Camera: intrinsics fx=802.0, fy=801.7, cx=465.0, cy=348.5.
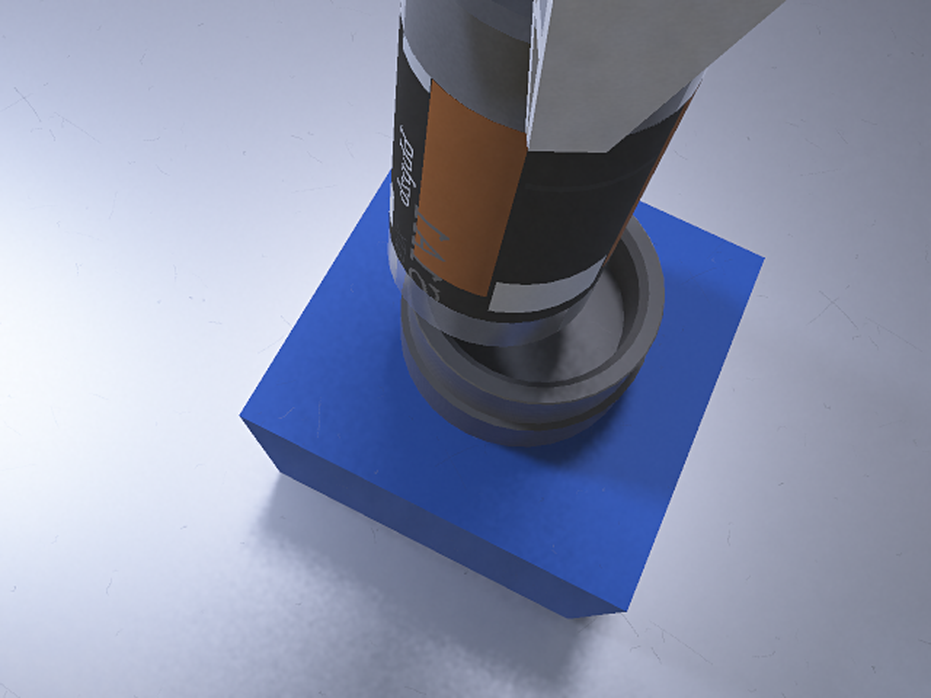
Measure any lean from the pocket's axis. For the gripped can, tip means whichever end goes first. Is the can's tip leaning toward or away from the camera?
It's leaning toward the camera.
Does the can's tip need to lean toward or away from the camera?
It needs to lean away from the camera.
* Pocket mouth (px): [538, 279]
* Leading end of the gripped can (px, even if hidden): [492, 256]
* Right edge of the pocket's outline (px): [639, 310]
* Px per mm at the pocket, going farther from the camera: 3.5
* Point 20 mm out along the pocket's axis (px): [551, 243]
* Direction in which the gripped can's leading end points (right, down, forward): [-0.12, 0.43, 0.89]
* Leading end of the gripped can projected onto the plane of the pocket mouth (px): [487, 276]
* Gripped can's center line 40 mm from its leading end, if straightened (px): [514, 164]
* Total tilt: 6°
